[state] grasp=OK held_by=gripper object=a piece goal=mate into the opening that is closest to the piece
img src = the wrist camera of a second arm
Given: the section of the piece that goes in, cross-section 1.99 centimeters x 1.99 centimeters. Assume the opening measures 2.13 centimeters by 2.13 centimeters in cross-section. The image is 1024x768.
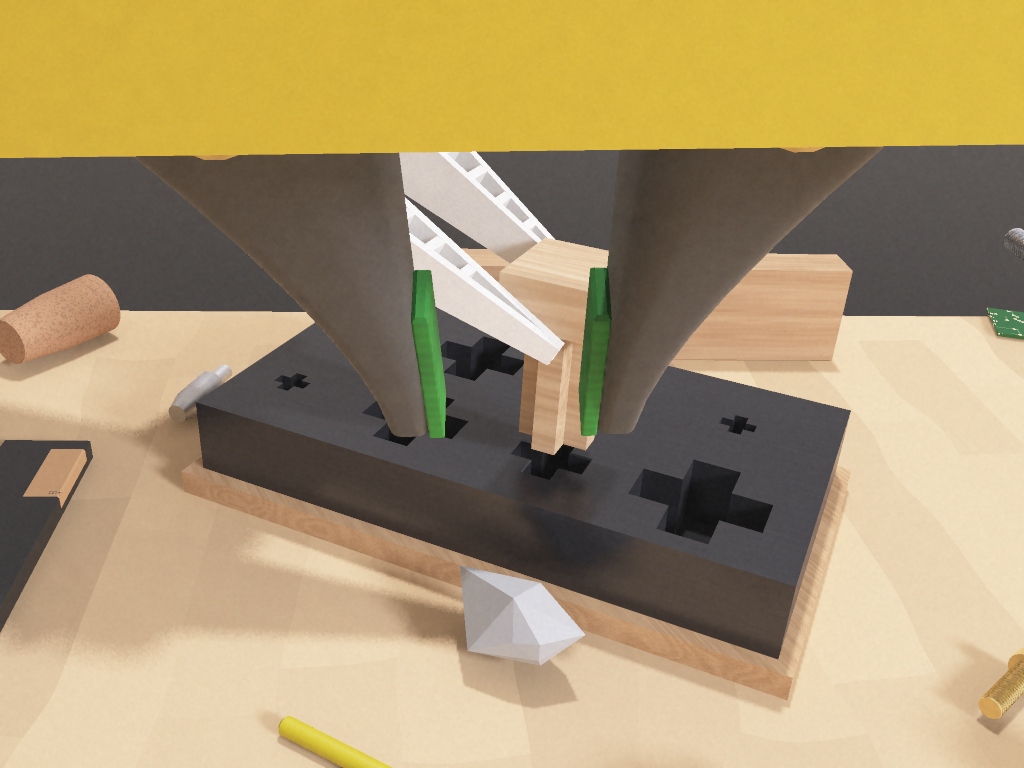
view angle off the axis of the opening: 56.9 degrees

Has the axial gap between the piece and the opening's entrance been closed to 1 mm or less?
no
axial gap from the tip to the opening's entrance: 7 mm
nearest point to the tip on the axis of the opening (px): (552, 434)
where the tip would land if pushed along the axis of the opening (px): (554, 457)
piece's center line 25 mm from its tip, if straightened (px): (563, 355)

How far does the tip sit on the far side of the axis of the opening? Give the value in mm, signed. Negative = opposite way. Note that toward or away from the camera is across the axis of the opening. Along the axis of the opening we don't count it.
0

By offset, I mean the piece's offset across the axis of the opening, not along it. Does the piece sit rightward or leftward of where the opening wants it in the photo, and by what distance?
Rightward, 1 mm

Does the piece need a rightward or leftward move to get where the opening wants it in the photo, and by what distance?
Leftward, 1 mm

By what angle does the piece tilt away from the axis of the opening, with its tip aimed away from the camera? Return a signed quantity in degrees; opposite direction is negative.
-1.5

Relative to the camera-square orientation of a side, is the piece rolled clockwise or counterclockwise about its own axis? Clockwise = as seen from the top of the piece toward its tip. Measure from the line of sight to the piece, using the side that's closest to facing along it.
clockwise
